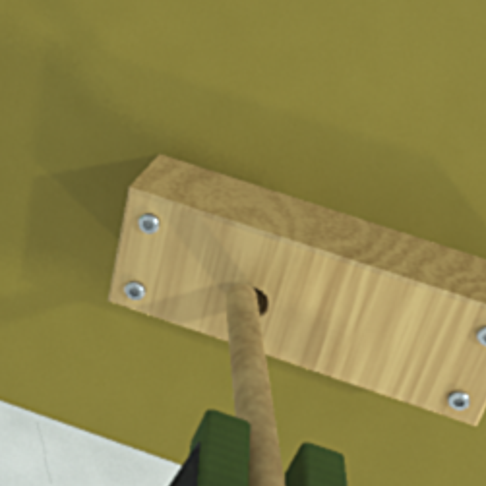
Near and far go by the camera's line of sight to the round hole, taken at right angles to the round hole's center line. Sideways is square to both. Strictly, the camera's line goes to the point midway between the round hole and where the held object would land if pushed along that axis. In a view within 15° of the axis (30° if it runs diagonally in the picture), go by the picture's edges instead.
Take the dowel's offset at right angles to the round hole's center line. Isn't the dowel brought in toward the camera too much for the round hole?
Yes

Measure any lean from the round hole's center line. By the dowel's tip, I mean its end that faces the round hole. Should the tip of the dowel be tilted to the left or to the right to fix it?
The tip should be tilted to the right.

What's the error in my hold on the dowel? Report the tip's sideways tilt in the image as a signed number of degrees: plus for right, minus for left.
-17.8°

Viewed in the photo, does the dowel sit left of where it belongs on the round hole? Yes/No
Yes

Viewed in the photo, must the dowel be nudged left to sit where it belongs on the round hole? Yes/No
No

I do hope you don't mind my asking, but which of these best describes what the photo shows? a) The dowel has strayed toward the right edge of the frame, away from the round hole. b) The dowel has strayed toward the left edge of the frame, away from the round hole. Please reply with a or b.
b
